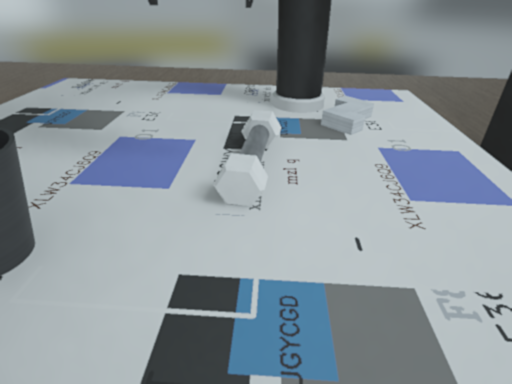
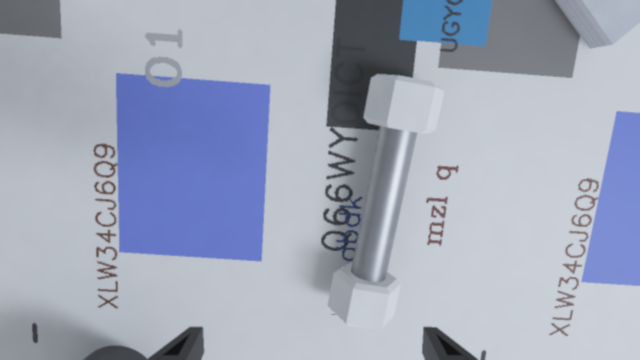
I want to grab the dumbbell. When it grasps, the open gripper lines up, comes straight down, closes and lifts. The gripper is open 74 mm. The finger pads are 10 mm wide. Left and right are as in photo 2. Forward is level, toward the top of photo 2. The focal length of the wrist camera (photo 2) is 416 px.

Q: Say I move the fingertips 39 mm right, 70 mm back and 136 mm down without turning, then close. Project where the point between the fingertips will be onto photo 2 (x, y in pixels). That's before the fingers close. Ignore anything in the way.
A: [370, 319]

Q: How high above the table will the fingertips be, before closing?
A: 22 mm

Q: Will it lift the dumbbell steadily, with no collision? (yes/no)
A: no

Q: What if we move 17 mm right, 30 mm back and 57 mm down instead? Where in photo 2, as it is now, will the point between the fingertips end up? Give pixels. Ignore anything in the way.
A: [347, 328]

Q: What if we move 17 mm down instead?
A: [313, 314]

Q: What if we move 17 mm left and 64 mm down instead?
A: [278, 265]
